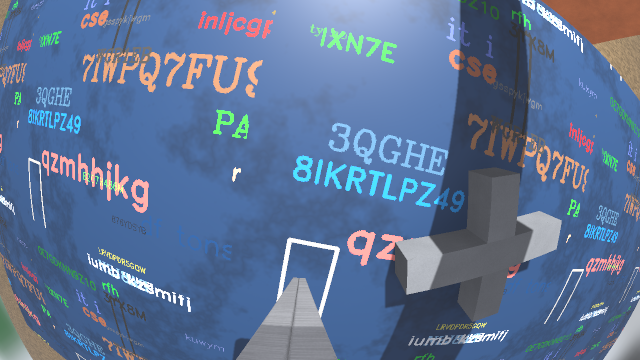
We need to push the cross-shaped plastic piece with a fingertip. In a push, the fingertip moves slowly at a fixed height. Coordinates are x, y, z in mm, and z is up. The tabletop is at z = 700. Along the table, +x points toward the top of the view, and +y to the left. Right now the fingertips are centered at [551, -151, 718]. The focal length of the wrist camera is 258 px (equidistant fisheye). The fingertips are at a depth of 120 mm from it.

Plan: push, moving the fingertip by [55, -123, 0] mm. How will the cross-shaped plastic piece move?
It slides, and turns clockwise by about 50° (seen from above).

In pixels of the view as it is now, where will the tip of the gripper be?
[525, 179]

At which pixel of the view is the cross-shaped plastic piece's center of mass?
[488, 248]

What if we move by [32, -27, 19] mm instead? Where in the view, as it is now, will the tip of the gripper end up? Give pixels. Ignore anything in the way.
[363, 245]

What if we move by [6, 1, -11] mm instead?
[298, 265]

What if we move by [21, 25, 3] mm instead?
[245, 251]
